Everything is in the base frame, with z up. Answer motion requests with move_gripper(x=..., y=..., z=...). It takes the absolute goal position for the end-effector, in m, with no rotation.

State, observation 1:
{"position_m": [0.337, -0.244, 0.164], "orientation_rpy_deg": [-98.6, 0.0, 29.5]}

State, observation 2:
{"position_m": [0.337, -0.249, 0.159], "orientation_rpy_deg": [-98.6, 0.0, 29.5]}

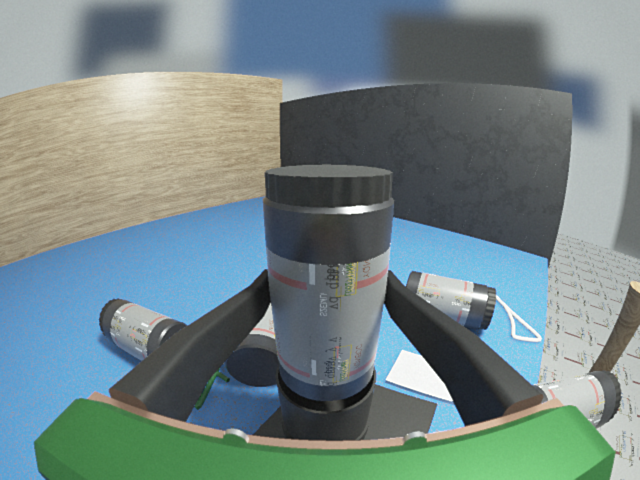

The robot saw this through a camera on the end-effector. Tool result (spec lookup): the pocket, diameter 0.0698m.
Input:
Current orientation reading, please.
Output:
[-98.6, 0.0, 29.5]
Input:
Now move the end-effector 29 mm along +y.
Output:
move_gripper(x=0.337, y=-0.220, z=0.159)
